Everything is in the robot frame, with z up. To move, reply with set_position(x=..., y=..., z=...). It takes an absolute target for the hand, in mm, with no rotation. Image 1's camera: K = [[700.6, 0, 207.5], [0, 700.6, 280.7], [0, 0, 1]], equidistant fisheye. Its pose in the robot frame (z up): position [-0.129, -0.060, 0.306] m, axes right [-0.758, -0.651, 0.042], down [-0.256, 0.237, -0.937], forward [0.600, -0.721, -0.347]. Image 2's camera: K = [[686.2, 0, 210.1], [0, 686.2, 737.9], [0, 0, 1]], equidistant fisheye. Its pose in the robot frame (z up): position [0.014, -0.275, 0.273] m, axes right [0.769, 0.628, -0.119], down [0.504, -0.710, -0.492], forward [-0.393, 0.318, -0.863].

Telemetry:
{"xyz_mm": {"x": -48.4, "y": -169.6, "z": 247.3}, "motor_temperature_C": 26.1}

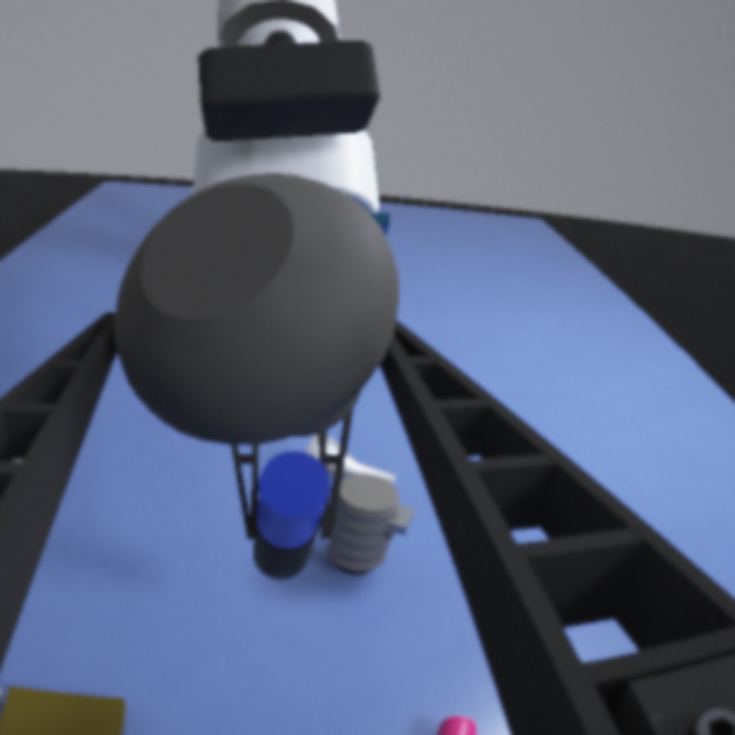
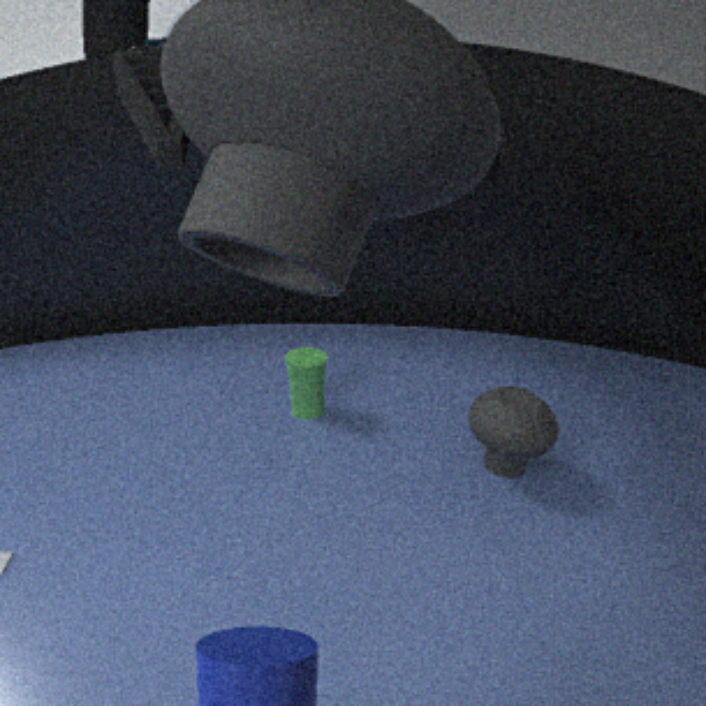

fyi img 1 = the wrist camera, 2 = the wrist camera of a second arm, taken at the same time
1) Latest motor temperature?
26.1 C
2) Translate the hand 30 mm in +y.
set_position(x=-48.4, y=-139.6, z=247.3)
